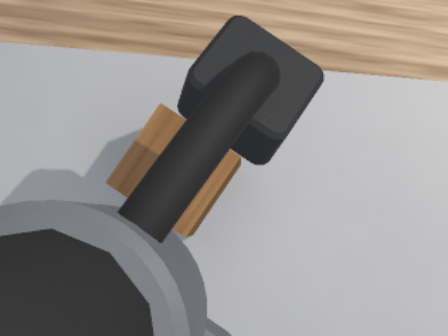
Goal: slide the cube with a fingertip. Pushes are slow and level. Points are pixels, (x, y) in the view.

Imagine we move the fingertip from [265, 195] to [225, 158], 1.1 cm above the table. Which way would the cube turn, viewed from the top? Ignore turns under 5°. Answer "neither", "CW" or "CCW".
CCW
